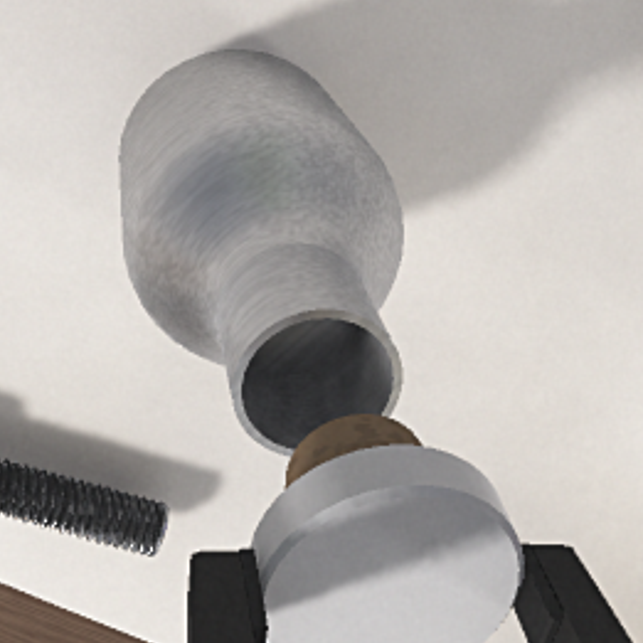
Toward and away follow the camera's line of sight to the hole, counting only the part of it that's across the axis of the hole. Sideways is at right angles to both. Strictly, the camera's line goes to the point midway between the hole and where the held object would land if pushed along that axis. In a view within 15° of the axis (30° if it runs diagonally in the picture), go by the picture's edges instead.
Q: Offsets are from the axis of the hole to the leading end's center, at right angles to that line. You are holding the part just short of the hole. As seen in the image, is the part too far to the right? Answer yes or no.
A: Yes

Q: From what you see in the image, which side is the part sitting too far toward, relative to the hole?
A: The right
